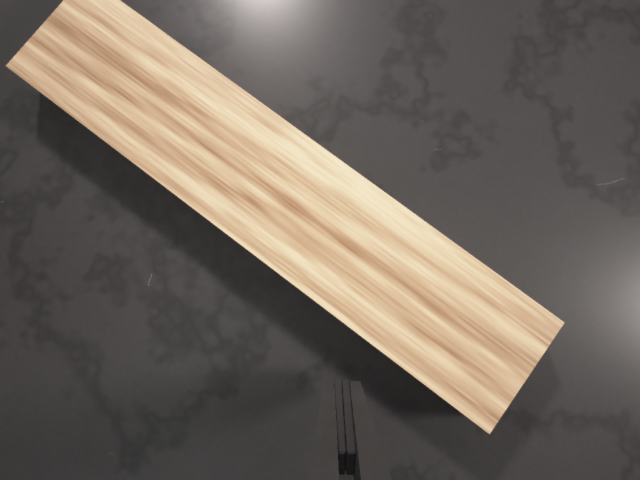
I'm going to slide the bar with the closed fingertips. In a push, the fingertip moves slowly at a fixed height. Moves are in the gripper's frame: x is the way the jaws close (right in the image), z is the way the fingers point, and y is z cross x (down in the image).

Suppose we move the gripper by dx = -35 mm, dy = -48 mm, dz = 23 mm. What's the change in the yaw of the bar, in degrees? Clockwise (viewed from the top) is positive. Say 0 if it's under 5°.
0

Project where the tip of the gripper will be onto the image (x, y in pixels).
[240, 227]
